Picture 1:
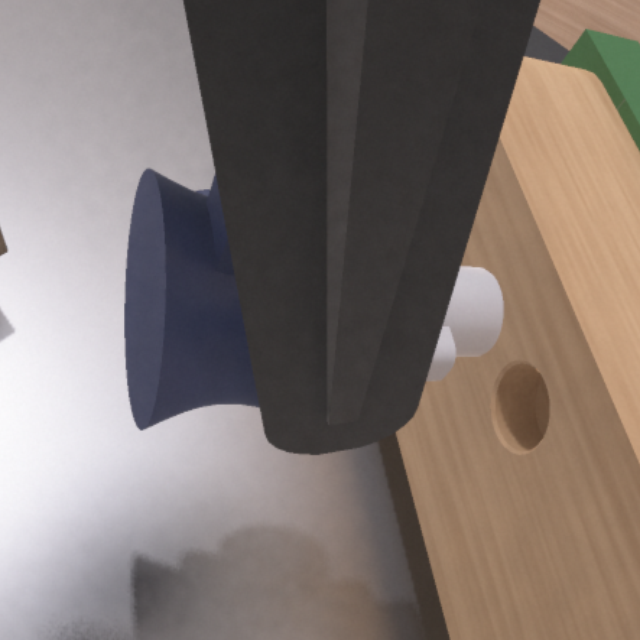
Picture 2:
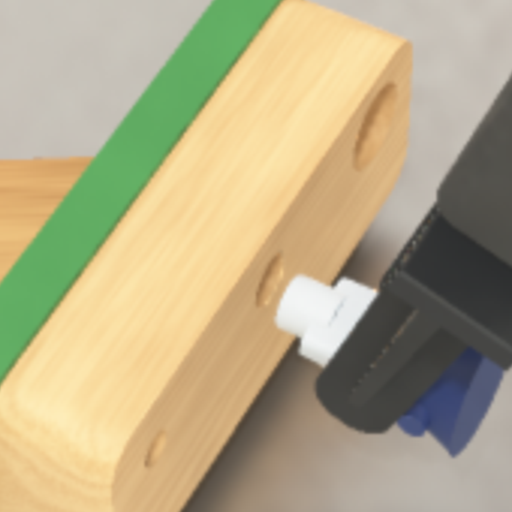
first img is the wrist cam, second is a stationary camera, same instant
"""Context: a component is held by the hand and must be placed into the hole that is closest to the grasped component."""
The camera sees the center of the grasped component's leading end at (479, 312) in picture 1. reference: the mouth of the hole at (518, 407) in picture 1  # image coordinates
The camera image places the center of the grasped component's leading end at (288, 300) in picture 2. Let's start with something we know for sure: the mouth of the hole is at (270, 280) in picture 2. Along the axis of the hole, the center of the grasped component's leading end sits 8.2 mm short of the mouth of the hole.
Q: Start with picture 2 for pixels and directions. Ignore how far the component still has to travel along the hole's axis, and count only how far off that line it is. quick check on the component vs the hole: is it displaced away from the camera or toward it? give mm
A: toward the camera, 11.5 mm
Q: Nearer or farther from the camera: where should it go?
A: farther
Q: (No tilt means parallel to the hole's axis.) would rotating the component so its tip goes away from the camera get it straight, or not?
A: yes
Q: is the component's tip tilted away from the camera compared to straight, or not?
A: no
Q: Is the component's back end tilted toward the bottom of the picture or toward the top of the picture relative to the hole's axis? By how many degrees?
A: down, 1°
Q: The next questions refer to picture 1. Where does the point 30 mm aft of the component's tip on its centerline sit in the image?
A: (232, 303)
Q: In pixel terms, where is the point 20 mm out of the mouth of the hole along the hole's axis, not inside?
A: (376, 406)
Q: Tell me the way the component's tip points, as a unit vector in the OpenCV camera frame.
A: [0.93, 0.02, 0.36]
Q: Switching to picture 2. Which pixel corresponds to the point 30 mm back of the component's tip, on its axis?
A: (436, 368)
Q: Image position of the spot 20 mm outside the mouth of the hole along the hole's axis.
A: (365, 321)
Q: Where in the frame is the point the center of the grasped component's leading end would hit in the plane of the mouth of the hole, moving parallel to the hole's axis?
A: (249, 283)
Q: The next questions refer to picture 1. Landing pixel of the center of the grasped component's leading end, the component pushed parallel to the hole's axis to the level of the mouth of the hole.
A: (535, 315)
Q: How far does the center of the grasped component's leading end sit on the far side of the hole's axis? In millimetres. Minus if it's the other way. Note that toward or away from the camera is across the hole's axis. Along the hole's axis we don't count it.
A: -2.7
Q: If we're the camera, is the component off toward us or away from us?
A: toward us
